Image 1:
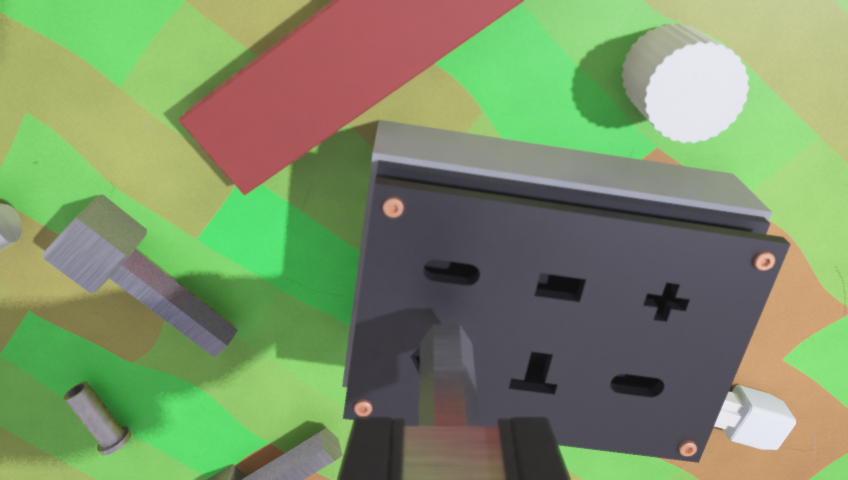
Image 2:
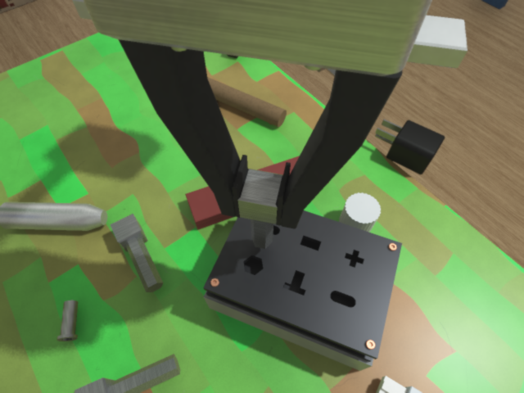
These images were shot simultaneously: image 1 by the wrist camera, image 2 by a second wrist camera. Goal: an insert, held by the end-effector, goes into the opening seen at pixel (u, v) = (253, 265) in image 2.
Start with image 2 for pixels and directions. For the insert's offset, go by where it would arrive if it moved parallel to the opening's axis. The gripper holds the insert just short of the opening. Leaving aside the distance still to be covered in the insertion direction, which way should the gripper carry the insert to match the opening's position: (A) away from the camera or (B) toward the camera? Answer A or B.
B
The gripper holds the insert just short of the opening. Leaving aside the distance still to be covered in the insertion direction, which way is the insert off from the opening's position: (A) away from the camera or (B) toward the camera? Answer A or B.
A
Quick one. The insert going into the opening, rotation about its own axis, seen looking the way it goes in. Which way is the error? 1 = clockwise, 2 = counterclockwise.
2
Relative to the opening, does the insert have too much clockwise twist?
No.
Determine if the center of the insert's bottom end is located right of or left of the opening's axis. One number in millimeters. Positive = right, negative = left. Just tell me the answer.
6.2
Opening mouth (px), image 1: (434, 359)
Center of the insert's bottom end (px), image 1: (446, 343)
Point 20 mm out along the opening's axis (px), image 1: (435, 404)
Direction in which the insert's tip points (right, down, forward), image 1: [0.00, -0.45, 0.89]
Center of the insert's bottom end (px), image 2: (262, 239)
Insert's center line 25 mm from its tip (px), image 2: (262, 221)
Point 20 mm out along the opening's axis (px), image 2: (252, 253)
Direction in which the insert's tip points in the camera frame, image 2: [0.01, 0.51, 0.86]
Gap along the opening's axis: 11.8 mm
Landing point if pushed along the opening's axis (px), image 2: (262, 247)
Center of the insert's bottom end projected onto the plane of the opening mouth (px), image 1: (445, 318)
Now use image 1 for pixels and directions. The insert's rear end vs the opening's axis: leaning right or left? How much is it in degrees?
0 degrees
